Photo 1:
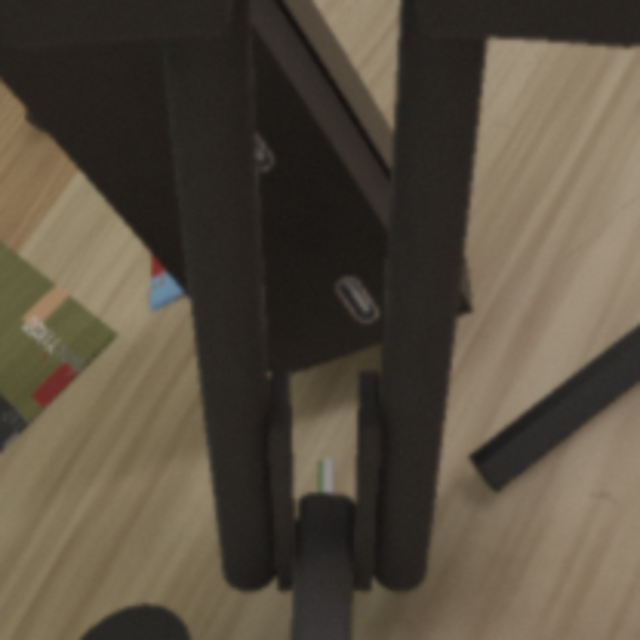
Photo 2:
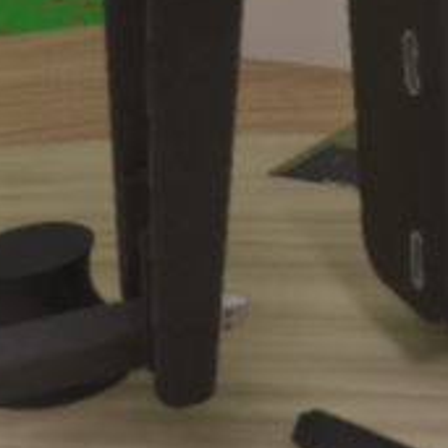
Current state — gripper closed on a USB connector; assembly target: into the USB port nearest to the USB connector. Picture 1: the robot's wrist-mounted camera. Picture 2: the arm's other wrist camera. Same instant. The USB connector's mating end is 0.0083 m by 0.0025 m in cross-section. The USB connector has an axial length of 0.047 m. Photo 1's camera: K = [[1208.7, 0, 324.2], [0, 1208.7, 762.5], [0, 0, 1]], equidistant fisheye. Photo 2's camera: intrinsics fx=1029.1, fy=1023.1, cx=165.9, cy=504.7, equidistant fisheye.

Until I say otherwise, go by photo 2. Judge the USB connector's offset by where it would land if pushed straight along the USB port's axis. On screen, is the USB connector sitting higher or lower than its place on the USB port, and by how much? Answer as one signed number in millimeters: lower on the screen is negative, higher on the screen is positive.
-1.8 mm

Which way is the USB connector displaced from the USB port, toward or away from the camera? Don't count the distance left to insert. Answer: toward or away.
away

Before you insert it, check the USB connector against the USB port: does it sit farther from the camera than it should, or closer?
Farther
